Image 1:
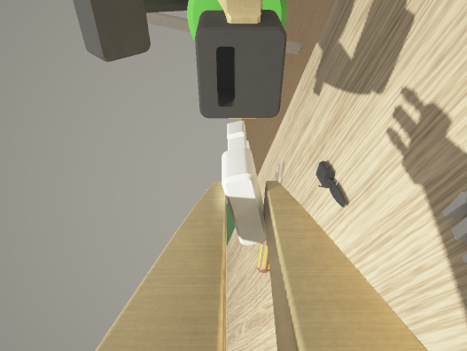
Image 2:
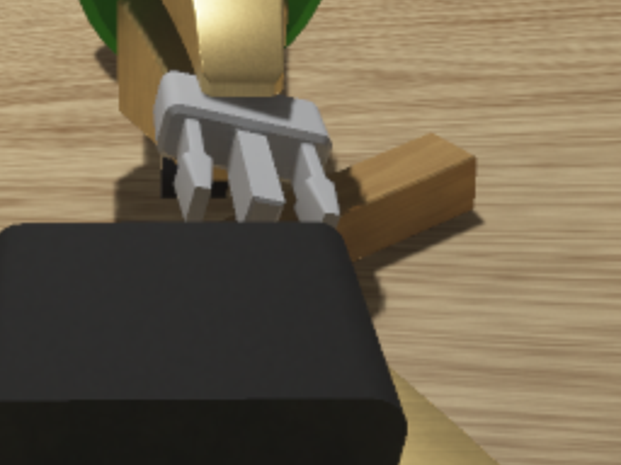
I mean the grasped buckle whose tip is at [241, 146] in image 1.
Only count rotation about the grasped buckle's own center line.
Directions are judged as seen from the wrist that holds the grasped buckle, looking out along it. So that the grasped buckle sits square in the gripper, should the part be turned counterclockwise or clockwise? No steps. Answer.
Clockwise
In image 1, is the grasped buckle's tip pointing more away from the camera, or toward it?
Away
